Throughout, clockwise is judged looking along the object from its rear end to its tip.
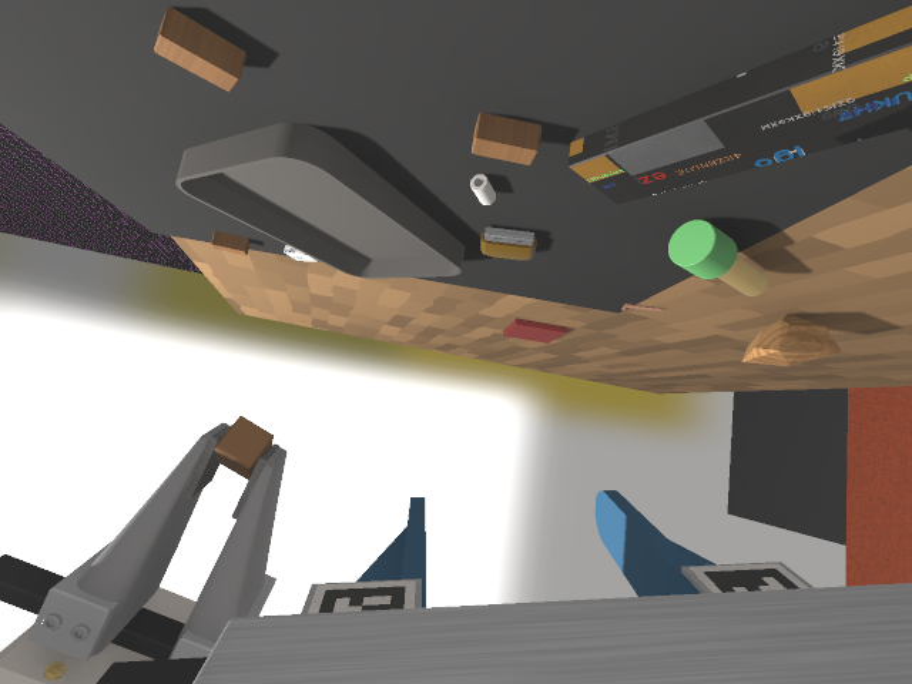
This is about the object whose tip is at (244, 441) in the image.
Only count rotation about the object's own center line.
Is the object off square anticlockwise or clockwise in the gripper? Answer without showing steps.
Anticlockwise
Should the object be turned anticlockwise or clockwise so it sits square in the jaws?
Clockwise
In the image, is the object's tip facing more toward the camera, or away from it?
Toward
